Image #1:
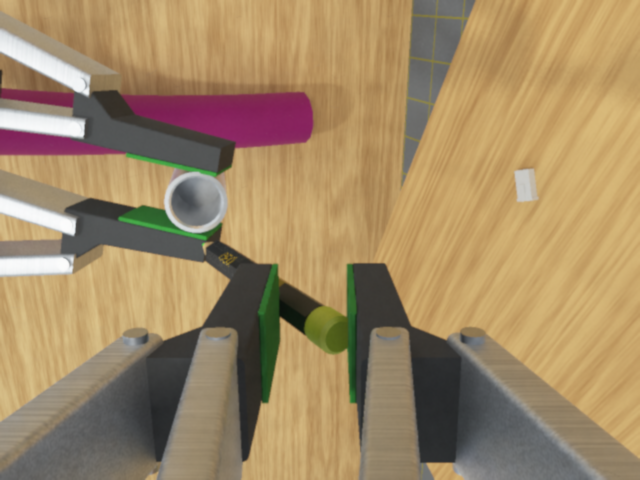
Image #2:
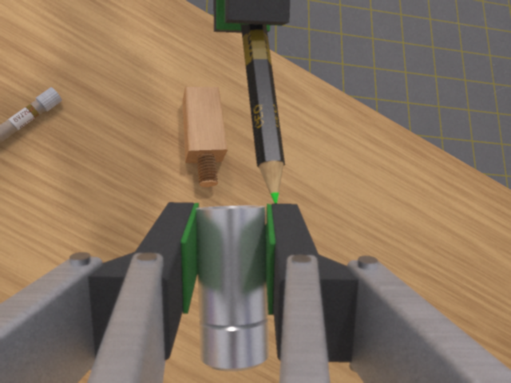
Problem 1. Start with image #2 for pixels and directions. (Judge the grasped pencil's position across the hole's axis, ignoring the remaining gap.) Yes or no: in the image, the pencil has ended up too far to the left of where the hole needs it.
No
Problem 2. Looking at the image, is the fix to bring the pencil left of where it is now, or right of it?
The fix is to bring it left.
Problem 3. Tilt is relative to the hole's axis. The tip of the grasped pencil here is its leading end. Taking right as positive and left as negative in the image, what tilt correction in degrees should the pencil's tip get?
-4.4°
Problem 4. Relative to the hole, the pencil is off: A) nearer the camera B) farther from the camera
B
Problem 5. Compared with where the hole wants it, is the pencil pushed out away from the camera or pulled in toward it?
Pushed out
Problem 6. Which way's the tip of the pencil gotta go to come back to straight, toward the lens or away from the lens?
Away
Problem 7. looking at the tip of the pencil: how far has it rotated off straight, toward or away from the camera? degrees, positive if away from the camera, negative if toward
-20.0°
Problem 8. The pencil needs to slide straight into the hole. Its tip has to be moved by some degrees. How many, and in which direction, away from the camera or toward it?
20.0 degrees, away from the camera.
